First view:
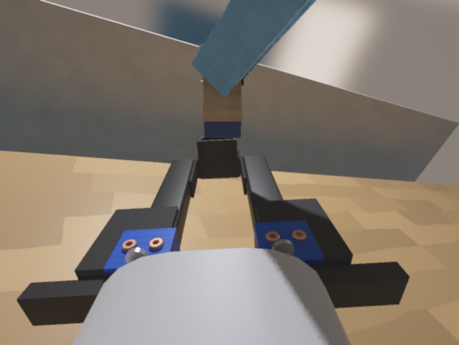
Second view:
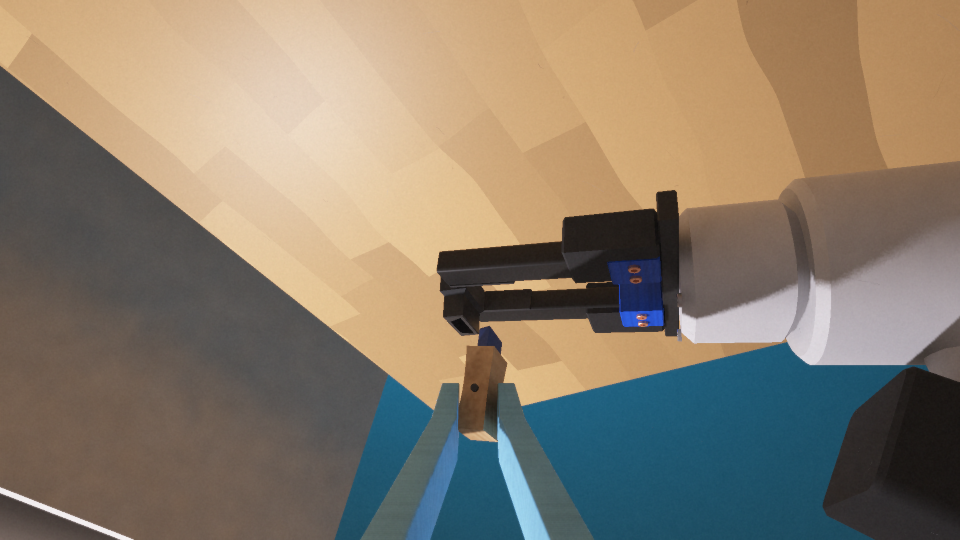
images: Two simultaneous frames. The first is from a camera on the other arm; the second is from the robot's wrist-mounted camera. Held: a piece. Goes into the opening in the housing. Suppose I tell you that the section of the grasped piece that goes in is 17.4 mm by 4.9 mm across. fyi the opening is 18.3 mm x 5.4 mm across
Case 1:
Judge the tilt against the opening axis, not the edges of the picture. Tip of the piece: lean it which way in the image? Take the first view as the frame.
Right
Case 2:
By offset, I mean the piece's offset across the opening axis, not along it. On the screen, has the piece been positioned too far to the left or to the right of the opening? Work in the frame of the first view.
It has been positioned too far to the right.
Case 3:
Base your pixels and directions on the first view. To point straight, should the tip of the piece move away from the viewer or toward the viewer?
away
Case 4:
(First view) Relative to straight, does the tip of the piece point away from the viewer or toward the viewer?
toward
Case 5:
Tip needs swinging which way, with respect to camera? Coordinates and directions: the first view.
Away from the camera.
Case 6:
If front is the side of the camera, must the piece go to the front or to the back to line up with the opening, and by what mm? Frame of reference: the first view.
To the back, 14.2 mm.
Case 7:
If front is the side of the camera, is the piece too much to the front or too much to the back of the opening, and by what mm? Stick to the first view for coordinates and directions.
Too much to the front, 14.2 mm.
